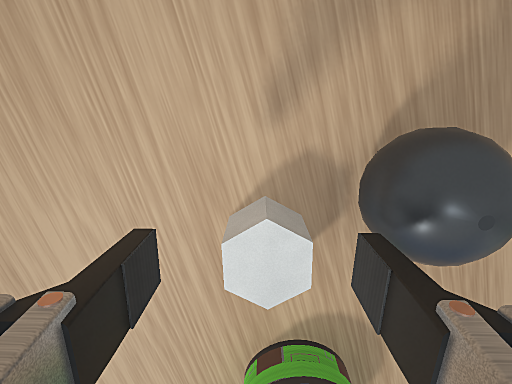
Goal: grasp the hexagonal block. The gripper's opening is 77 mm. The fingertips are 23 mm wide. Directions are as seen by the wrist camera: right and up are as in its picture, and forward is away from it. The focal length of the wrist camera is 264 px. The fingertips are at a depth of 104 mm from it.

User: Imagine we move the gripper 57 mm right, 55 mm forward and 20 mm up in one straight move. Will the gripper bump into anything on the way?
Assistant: Yes.

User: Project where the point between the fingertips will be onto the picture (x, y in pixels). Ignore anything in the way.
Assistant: (350, 201)

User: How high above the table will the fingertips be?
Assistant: 14 mm
